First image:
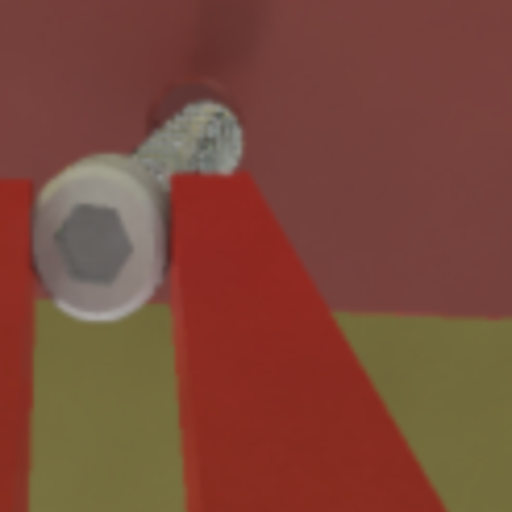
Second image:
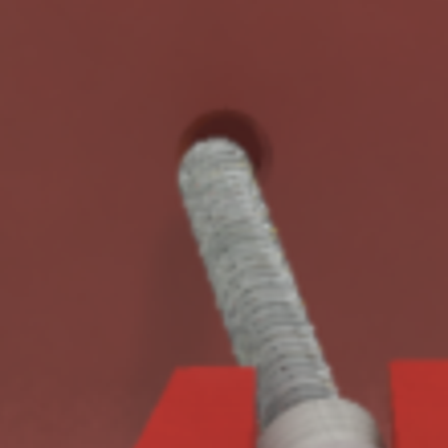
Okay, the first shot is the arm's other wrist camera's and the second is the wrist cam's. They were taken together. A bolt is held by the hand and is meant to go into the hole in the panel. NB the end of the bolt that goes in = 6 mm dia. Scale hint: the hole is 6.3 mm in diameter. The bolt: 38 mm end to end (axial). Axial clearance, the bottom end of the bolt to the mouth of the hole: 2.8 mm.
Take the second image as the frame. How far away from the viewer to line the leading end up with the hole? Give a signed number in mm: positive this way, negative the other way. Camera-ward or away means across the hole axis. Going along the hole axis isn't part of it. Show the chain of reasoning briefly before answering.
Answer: The second image: leading end at (211, 169), hole at (224, 157)
The first image: leading end at (208, 140), hole at (194, 125)
Let g be the gap along the axis, d the offset away from the second image's camera, and s the offset to the right in the second image
s ≈ -1.0 mm
In the second image it looks 1.1 mm out along the axis: 0.34 g + 0.94 d + 0.01 s = 1.1
In the first image it looks 1.2 mm out along the axis: 0.4 g - 0.89 d - 0.21 s = 1.2
Solving: g = 2.8 mm, d = 0.2 mm
Answer: -0.2
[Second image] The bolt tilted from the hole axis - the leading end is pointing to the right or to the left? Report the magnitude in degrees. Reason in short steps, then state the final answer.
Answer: Leading end at (211, 169)
30 mm back along its center line: (302, 420)
If it were straight, that would be at (193, 329)
The difference has a component of 118.4 px to the right
At about 14.43 px/mm, that's 118.4 / 14.43 = 8.2 mm
Its tail end leans asin(8.2 / 30) = 16° that way, so its leading end points to the left
Answer: Left, 16°
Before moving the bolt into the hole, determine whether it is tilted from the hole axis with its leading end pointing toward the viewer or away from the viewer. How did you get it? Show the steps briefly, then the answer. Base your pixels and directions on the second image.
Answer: Leading end at (211, 169)
30 mm back along its center line: (302, 420)
If it were straight, that would be at (193, 329)
The difference has a component of 92.4 px away from the viewer
At about 14.49 px/mm, that's 92.4 / 14.49 = 6.4 mm
Its tail end leans asin(6.4 / 30) = 12° that way, so its leading end points toward the viewer
Answer: Toward
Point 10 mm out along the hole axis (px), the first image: (201, 181)
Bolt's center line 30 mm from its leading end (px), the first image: (122, 217)
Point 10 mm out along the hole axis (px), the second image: (220, 202)
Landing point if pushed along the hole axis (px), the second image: (213, 157)
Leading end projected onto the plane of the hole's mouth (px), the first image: (206, 125)
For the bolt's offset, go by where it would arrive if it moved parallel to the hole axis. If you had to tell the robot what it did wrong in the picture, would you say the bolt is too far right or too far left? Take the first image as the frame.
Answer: I'd say it's too far right.
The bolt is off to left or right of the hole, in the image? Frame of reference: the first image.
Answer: Right
